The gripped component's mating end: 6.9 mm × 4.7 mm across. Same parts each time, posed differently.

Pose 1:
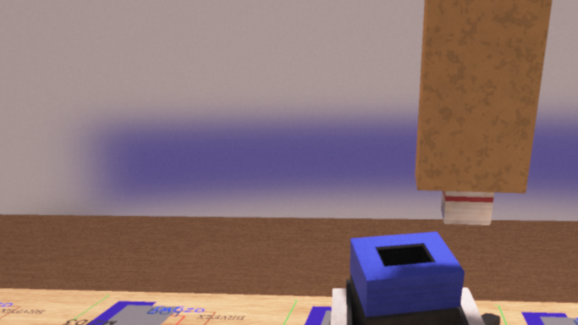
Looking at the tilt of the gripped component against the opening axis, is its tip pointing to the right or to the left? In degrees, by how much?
1 degree right

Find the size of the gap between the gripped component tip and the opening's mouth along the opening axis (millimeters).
8

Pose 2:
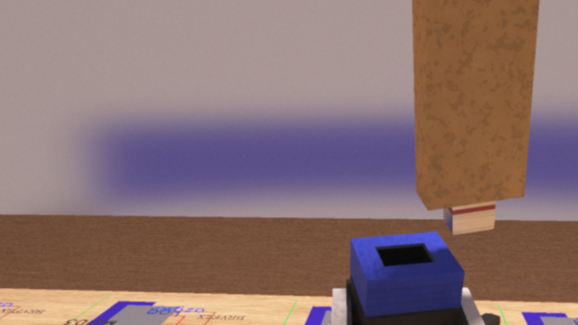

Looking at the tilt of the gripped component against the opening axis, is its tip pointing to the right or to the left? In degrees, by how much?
5 degrees right

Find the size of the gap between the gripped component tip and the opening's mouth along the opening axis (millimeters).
5

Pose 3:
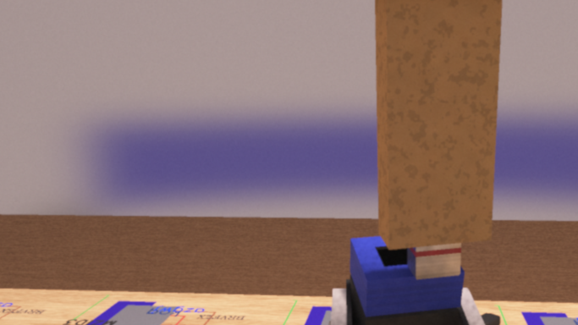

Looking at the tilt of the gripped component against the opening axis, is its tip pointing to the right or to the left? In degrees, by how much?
4 degrees right

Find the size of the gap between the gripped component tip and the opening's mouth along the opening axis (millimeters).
1

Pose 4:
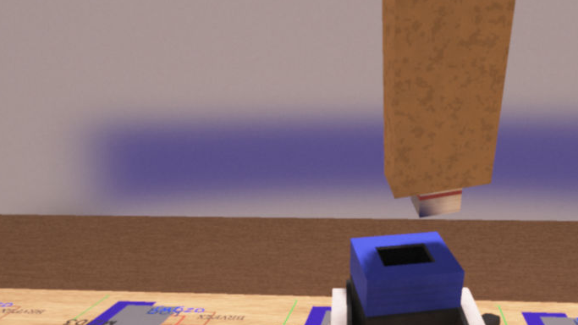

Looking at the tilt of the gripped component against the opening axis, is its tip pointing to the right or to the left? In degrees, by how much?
2 degrees right

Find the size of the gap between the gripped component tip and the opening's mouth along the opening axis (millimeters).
7

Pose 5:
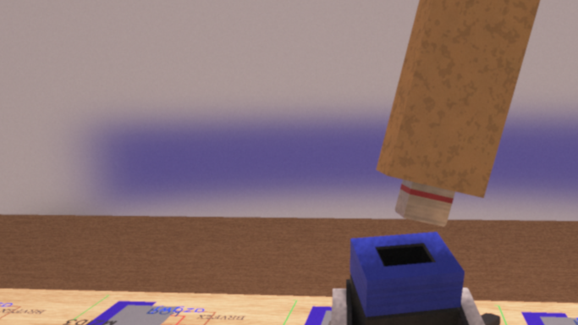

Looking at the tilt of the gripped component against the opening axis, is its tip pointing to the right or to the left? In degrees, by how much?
11 degrees left

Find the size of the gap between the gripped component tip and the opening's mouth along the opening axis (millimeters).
8

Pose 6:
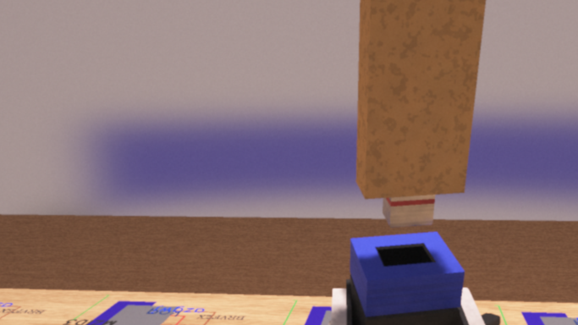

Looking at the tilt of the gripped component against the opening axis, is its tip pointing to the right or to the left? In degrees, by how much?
0 degrees

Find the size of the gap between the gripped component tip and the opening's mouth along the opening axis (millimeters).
6

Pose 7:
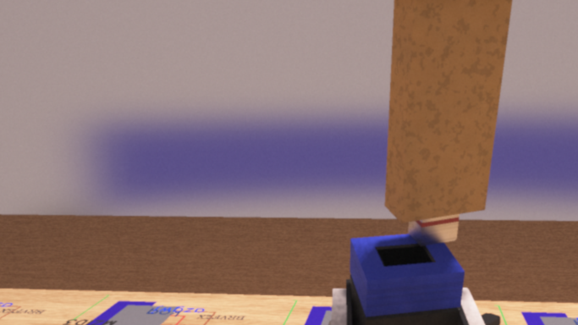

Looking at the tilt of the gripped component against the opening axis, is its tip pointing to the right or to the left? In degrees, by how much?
0 degrees

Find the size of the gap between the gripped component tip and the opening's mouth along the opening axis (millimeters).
0
